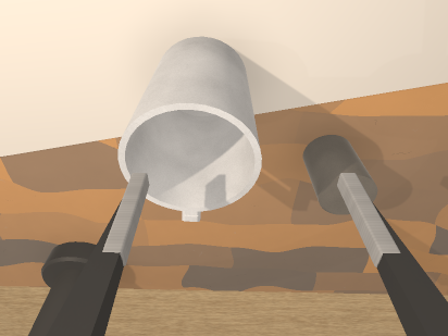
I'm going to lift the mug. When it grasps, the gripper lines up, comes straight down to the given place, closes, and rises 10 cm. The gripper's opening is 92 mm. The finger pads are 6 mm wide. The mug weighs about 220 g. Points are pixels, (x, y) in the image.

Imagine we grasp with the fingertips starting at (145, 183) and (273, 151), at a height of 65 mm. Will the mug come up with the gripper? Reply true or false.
true
